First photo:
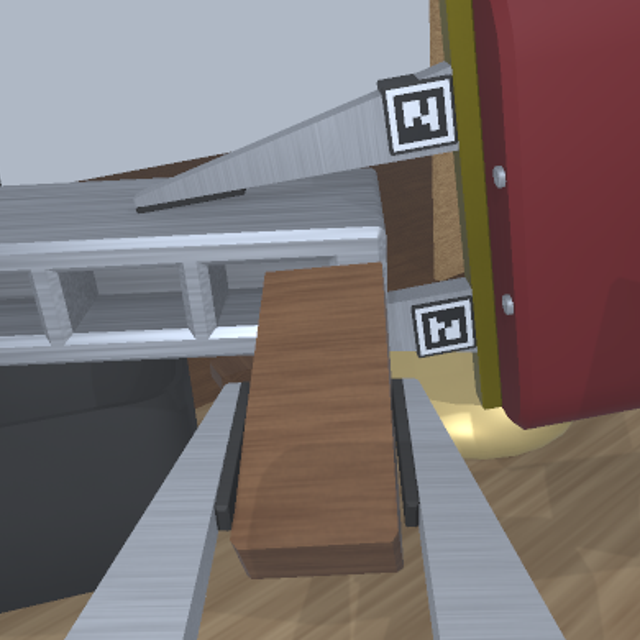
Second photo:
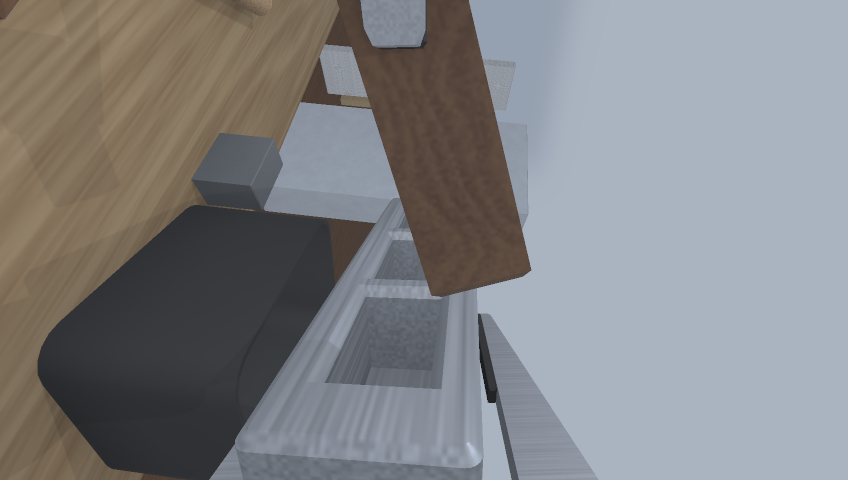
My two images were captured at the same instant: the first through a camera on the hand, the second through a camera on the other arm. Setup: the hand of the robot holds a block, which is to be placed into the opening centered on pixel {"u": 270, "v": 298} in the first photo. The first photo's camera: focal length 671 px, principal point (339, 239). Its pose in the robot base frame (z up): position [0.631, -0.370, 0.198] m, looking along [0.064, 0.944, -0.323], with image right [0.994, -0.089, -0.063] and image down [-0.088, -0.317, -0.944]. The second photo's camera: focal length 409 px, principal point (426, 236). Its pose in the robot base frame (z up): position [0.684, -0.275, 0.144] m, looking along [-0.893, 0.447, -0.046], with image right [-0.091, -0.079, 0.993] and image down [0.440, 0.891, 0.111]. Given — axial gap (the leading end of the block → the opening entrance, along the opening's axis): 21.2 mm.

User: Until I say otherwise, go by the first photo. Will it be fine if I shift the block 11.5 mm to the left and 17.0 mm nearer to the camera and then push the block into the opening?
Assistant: No. That move goes the wrong way. Tilt the block's back end 15.8° nearer to the camera, pivoting on its tip. Twist it 4.2° clockwise, as seen from its back end. Shift the block 11.5 mm to the left and 17.0 mm further from the camera. Then slide it straight in.
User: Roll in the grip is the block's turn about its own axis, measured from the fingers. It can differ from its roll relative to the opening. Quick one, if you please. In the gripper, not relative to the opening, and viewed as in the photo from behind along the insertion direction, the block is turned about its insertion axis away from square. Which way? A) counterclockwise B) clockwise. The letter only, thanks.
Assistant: A
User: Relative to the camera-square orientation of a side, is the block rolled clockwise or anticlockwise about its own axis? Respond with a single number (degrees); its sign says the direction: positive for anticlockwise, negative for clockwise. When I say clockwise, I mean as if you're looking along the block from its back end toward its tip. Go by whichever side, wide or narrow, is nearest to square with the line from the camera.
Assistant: +9.1
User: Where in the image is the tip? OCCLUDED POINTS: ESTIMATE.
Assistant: (327, 284)
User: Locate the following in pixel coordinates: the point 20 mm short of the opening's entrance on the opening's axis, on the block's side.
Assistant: (261, 346)
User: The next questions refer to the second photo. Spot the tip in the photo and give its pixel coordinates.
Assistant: (474, 253)
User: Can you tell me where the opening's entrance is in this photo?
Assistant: (391, 325)
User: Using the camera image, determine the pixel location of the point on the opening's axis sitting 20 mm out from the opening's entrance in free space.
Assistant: (386, 224)
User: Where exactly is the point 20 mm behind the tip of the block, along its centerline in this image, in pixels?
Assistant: (432, 100)
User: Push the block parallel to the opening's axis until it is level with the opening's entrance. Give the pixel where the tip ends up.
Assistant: (470, 383)
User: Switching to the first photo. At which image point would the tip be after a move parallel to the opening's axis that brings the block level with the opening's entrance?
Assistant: (328, 238)
